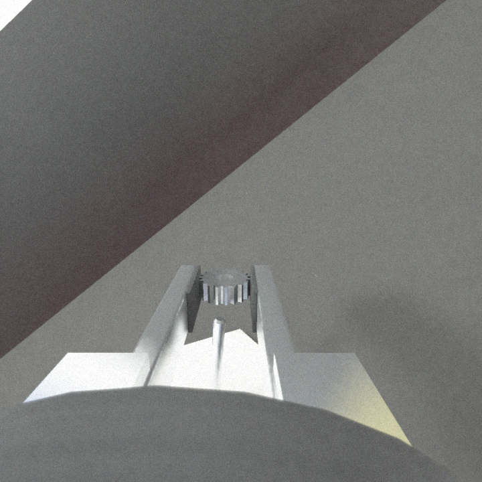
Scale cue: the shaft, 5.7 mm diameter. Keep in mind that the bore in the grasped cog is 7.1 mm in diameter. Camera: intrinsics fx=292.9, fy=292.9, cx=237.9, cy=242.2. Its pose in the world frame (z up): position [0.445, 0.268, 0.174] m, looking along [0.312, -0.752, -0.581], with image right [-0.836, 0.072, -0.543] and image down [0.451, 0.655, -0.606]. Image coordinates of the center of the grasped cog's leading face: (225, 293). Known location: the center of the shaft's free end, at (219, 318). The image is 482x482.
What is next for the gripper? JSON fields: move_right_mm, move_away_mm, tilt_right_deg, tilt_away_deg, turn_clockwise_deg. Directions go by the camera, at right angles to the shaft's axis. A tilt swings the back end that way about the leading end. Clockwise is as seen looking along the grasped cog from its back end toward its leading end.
{"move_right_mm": -1.5, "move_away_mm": 4.6, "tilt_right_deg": 5, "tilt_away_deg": 0, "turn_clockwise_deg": 0}

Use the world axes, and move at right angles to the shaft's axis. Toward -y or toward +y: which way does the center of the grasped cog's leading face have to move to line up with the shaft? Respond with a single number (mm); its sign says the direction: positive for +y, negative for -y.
-4.3

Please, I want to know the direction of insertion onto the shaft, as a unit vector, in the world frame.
[0.58, 0.44, -0.69]

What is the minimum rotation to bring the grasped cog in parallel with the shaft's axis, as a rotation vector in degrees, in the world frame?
[1, -4, -2]

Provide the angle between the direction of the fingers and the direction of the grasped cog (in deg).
90°

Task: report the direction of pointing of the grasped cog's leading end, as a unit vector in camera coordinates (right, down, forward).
[0.00, 0.97, 0.26]

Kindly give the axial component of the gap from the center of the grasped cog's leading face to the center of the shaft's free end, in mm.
15.1 mm

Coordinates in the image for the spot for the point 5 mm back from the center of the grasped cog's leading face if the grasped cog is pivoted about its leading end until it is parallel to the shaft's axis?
(225, 282)

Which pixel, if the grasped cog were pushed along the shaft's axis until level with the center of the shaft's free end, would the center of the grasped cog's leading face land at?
(222, 324)

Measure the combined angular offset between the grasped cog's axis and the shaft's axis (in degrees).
5°
